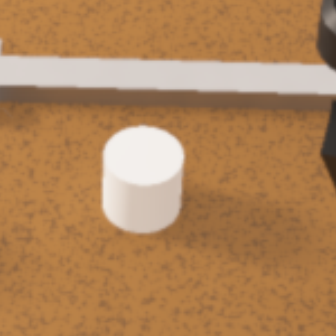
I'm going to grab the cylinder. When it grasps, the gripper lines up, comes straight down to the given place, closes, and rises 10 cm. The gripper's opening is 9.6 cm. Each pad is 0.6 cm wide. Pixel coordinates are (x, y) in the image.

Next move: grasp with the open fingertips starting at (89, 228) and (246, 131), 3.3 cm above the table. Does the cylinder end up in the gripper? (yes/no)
no
